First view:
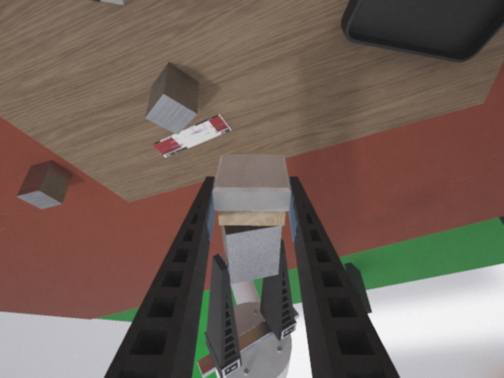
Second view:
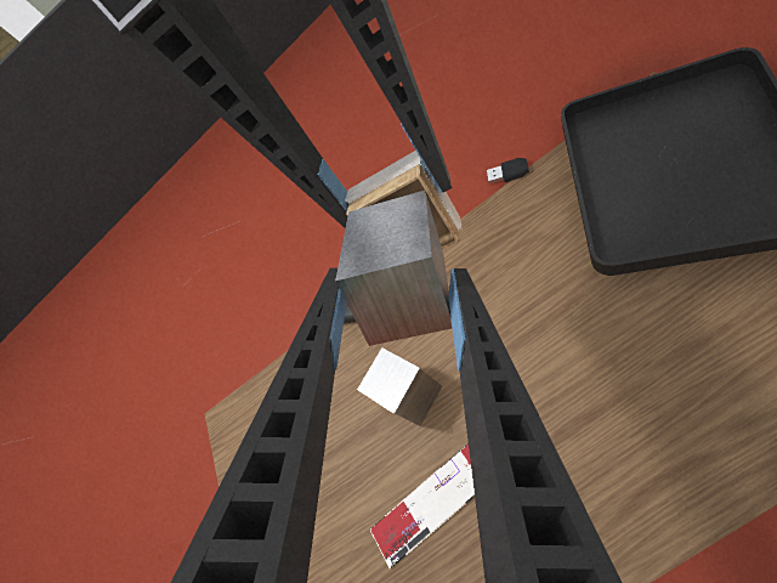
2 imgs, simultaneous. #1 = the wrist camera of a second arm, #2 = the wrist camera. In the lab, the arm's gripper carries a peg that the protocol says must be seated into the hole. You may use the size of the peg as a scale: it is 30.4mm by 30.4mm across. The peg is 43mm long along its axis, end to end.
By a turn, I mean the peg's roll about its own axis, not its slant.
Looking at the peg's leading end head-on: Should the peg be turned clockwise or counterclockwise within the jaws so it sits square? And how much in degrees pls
17° counterclockwise
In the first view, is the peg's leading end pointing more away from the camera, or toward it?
toward
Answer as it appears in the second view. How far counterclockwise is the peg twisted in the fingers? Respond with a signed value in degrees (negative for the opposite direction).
17
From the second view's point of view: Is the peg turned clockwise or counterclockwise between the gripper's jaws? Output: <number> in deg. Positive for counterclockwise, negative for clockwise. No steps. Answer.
17
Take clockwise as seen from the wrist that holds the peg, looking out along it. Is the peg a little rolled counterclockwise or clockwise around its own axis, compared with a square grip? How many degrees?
17° counterclockwise
